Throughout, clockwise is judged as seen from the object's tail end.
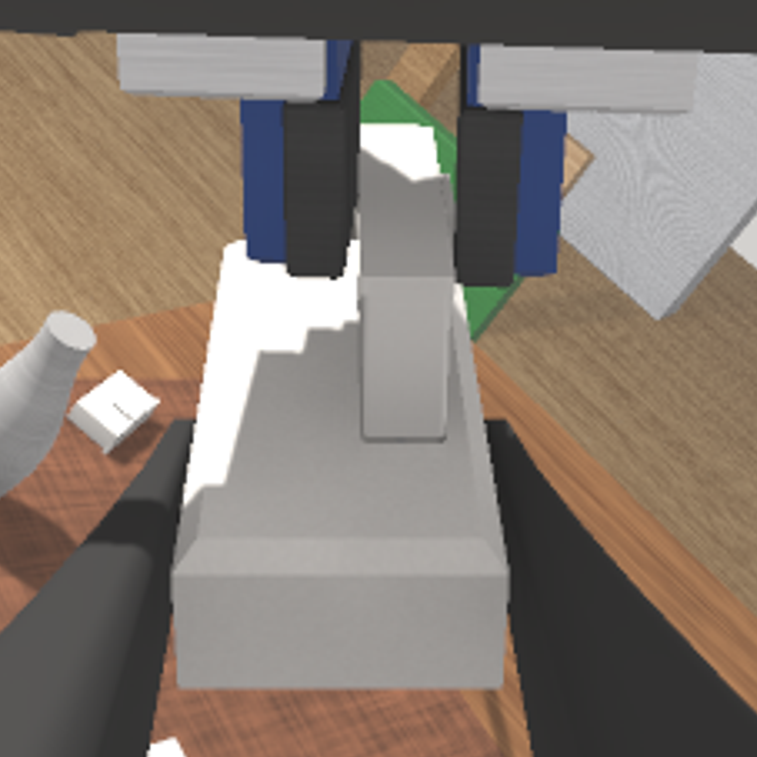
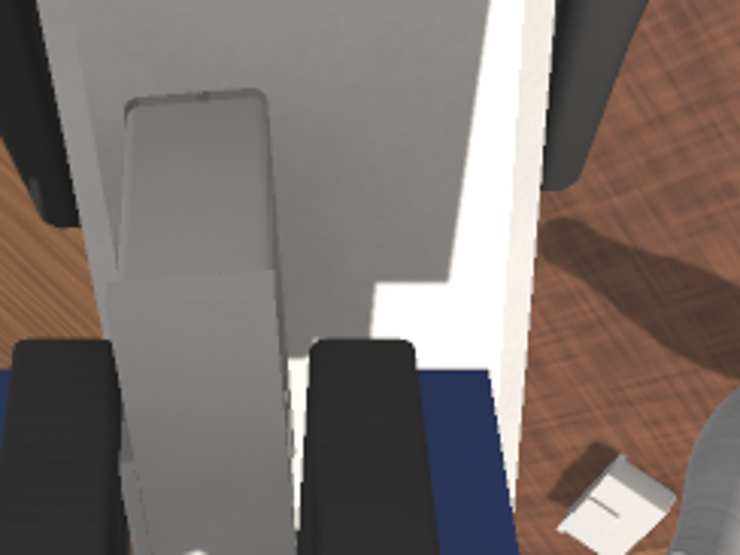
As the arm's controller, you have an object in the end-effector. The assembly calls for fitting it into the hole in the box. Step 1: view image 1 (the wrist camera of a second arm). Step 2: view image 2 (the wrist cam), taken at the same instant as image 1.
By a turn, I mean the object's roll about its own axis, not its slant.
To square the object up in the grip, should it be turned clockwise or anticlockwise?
clockwise

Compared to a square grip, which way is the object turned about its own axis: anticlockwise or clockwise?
anticlockwise
